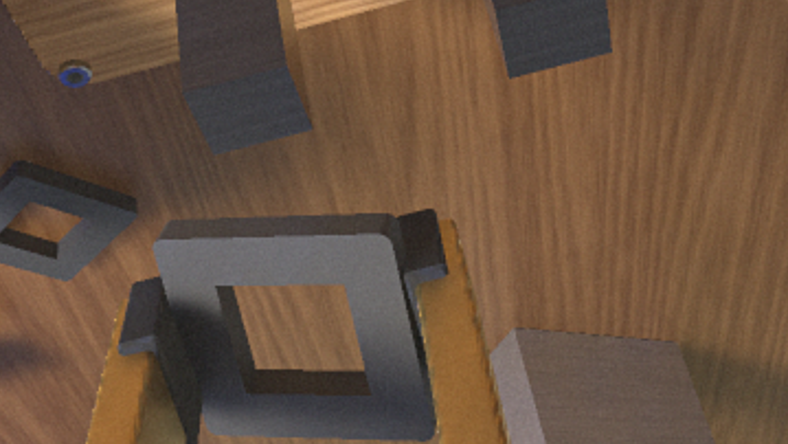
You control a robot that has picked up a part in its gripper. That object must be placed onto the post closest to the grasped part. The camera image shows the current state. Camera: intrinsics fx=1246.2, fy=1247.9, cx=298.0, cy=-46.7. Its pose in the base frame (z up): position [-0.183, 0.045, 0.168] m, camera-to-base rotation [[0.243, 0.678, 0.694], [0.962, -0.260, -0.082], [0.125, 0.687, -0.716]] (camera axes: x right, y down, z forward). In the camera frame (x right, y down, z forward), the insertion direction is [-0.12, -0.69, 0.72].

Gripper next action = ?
Swing the part's rear end 21° right and 22° away from the camera, pivoting on its leading end. Move the part 4 mm left and 1 mm away from the camera. Then slide it straight on.

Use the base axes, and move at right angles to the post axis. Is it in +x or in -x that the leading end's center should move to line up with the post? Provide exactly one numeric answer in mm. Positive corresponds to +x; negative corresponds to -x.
0

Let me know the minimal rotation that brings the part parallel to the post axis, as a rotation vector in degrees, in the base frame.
[-17, 25, 0]

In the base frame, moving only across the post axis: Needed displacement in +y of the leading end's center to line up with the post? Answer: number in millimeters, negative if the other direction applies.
-4

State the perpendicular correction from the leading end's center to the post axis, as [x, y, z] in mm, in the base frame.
[-0.1, -3.6, 0.0]

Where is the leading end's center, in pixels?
(302, 317)

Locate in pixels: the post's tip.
(249, 112)

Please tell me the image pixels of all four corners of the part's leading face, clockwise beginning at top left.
(163, 218), (397, 210), (442, 415), (219, 410)

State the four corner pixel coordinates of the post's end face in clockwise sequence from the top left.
(182, 93), (287, 65), (312, 129), (213, 155)

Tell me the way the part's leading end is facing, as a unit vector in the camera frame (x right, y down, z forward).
[0.26, -0.39, 0.88]

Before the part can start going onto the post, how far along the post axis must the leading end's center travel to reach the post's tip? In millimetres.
34 mm

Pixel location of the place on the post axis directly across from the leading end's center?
(275, 323)

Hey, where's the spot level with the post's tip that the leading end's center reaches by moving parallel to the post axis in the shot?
(273, 106)

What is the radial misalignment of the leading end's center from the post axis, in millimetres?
4
